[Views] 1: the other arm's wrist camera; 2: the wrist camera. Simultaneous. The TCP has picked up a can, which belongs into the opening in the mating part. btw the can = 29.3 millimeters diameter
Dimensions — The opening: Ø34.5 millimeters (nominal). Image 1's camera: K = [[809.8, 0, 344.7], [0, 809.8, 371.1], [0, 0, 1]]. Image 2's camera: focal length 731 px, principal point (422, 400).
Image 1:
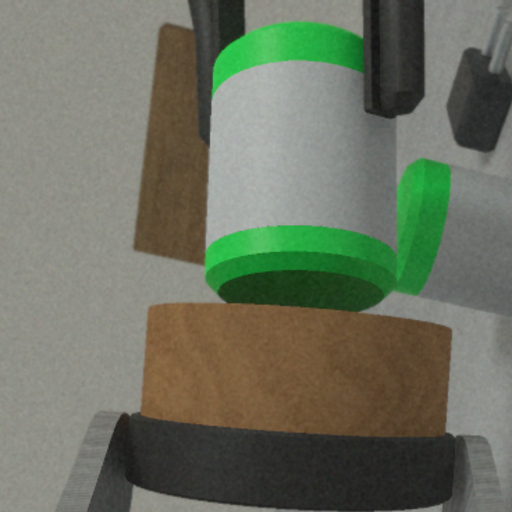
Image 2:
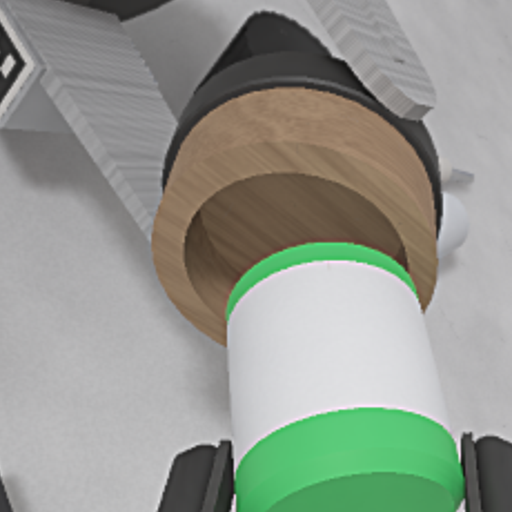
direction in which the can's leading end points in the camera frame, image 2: [-0.19, -0.80, 0.57]
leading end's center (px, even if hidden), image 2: (322, 305)
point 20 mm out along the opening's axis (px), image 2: (285, 363)
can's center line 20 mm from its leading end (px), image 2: (338, 408)
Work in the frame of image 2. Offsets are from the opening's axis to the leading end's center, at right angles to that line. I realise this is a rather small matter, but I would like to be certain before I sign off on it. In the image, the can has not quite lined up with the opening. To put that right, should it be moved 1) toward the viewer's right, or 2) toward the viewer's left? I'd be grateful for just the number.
2
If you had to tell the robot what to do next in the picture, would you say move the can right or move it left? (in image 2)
I'd say move it left.
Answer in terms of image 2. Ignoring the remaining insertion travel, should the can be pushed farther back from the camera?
No.
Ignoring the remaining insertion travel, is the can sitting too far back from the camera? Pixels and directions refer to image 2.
Yes.
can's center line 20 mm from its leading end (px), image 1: (303, 173)
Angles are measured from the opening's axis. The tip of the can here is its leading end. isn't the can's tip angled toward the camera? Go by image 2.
yes
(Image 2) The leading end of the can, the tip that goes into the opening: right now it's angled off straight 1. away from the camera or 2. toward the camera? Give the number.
2
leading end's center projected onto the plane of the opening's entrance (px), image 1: (299, 323)
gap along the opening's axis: 4.2 mm
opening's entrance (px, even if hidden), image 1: (301, 321)
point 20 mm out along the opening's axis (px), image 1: (311, 185)
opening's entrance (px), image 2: (297, 270)
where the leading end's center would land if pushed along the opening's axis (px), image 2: (324, 287)
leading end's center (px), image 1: (301, 296)
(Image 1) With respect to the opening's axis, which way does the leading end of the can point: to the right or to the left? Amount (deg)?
3° right
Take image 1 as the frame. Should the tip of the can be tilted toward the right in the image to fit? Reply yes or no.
no
